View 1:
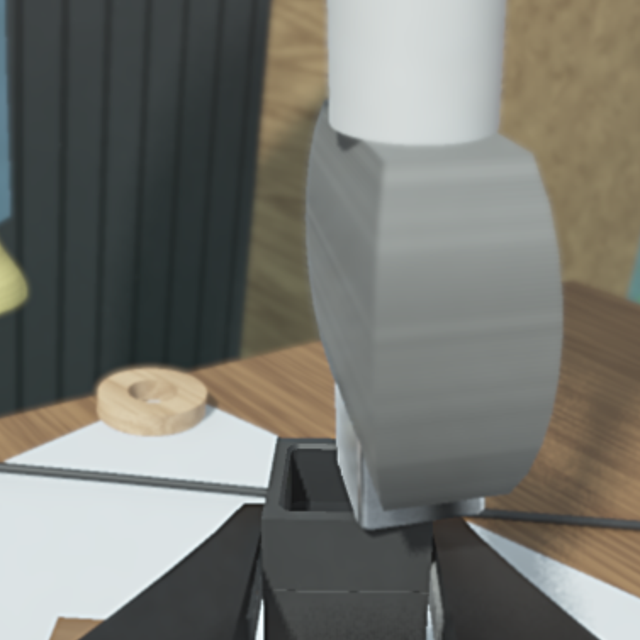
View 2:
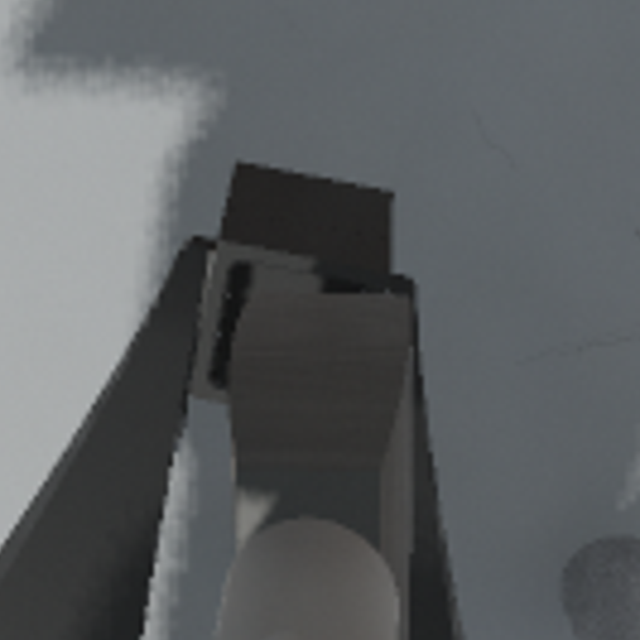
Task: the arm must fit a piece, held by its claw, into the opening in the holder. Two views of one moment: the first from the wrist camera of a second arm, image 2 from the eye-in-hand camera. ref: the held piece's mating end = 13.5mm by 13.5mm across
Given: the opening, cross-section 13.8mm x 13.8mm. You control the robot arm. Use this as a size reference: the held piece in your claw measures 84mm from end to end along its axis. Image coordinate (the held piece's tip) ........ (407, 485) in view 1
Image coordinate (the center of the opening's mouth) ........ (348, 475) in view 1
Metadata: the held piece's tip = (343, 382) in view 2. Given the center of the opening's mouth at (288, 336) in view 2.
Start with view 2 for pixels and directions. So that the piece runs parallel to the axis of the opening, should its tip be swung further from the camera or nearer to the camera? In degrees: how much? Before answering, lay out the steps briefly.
If it were straight, the piece would be seen about 25° from end-on
It's seen about 29° from end-on
Its tail end leans 29 - 25 = 4° further from the camera, so its tip points nearer to the camera
Answer: further, 4°
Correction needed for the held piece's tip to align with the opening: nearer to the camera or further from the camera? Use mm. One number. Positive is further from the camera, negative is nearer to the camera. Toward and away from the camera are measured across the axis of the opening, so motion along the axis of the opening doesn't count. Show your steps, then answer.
View 2: tip at (343, 382), opening at (288, 336)
View 1: tip at (407, 485), opening at (348, 475)
Let g be the gap along the axis, d the offset away from view 2's camera, and s the offset to the right in view 2
s ≈ 6.0 mm
In view 2 it looks 4.0 mm out along the axis: 0.41 g + 0.91 d - 0.03 s = 4.0
In view 1 it looks -1.0 mm out along the axis: 0.86 g - 0.51 d + 0.05 s = -1.0
Solving: g = 1.0 mm, d = 4.2 mm
Answer: -4.2
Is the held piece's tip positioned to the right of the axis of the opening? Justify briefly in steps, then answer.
Tip at (343, 382), opening at (288, 336)
Gap along the axis ≈ 1.0 mm
Pushed straight in, it lands at (344, 378)
Its miss has a component of 59.6 px to the right
Scale that way ≈ 9.85 px/mm
Offset = 59.6 / 9.85 = 6.1 mm
Answer: yes
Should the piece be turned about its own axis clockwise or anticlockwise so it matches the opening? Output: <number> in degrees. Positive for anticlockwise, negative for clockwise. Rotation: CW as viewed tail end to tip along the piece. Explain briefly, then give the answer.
Across its tip, its midline runs from (281, 381) to (406, 384)
Matched to the opening, that would run from (282, 370) to (405, 395)
So it's rolled about 12° anticlockwise
Answer: -12
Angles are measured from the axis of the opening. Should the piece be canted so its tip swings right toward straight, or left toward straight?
Left
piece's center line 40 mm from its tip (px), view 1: (413, 117)
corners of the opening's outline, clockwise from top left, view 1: (291, 445), (406, 447), (413, 510), (282, 508)
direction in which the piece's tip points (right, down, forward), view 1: [0.01, 0.92, 0.39]
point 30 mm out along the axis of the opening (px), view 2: (270, 475)
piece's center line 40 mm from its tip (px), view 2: (310, 611)
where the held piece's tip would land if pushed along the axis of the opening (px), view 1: (407, 493)
